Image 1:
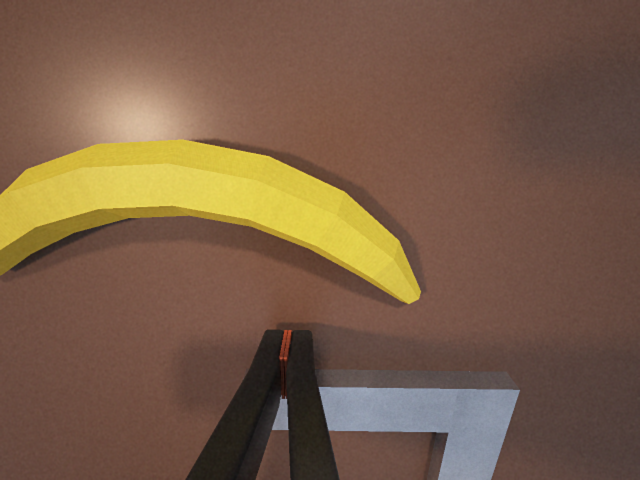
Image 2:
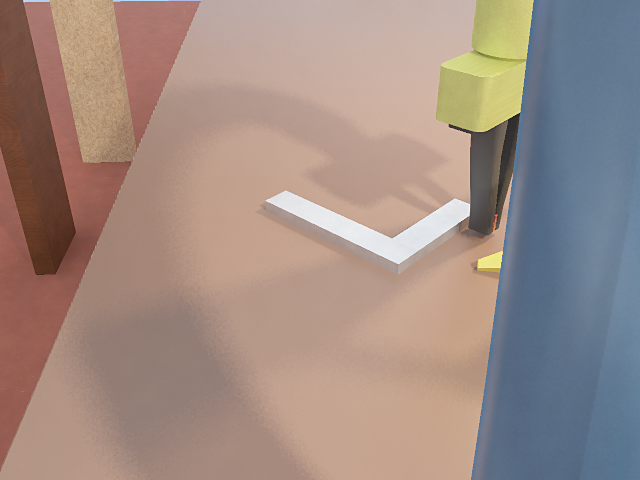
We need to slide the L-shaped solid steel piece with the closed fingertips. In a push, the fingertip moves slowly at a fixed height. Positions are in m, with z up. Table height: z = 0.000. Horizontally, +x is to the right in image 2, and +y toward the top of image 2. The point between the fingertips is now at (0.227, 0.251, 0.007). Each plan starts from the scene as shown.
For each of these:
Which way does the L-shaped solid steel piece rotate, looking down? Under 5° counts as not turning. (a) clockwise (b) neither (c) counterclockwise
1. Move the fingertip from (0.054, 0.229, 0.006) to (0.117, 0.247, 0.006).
b
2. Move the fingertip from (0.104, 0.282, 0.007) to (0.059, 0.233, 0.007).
c
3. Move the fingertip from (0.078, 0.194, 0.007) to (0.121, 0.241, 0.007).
b
